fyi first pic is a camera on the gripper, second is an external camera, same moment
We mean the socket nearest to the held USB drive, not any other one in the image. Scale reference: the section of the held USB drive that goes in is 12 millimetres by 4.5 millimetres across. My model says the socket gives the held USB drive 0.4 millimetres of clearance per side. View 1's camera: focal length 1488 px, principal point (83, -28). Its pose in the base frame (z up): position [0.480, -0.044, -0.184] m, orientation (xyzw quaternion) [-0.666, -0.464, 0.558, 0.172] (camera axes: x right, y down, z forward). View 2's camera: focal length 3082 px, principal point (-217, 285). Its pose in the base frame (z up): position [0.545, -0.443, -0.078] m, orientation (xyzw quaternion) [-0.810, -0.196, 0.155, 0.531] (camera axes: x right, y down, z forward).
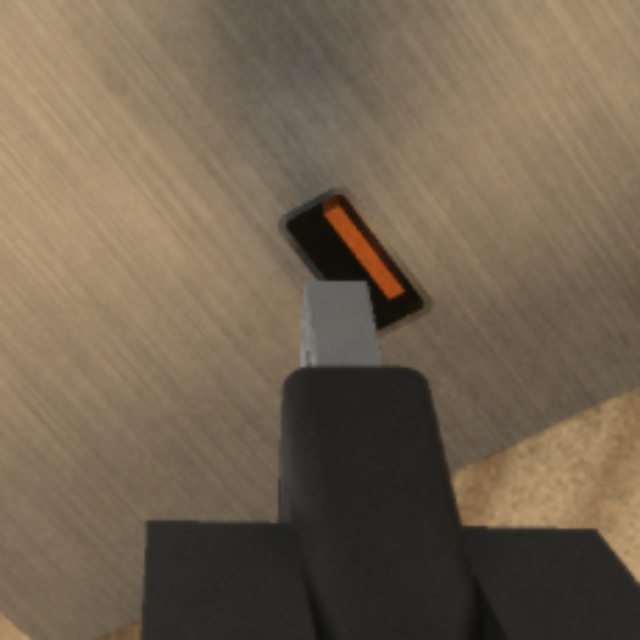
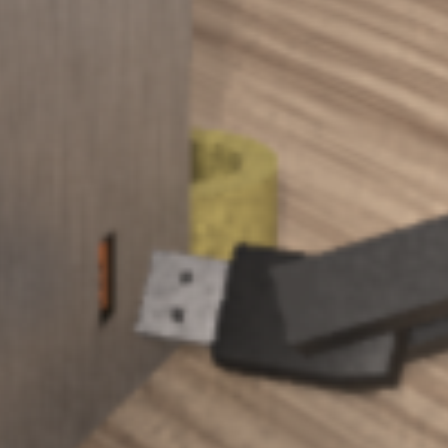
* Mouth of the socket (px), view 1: (355, 264)
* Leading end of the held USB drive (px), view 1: (331, 345)
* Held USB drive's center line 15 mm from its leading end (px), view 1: (354, 499)
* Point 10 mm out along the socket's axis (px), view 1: (371, 350)
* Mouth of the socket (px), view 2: (106, 278)
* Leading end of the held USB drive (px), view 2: (148, 293)
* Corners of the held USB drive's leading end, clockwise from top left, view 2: (153, 248), (163, 256), (144, 338), (134, 331)
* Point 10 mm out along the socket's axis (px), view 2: (172, 289)
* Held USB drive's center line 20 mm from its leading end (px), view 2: (284, 316)
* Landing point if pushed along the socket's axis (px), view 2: (98, 285)
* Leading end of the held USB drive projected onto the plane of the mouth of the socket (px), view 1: (322, 281)

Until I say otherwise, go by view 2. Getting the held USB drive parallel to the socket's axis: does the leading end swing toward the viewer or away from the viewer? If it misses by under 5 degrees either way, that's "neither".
neither

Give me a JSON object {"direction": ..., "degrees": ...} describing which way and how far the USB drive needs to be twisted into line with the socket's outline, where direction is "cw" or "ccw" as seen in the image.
{"direction": "ccw", "degrees": 34}

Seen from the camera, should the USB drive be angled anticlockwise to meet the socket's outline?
Yes

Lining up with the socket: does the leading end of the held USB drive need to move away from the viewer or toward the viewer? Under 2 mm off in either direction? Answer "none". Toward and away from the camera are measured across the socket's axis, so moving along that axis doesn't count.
Away

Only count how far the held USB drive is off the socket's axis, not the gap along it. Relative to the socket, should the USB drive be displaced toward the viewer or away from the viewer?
Away from the viewer

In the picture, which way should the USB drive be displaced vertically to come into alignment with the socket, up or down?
Up

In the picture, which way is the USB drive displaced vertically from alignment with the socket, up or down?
Down
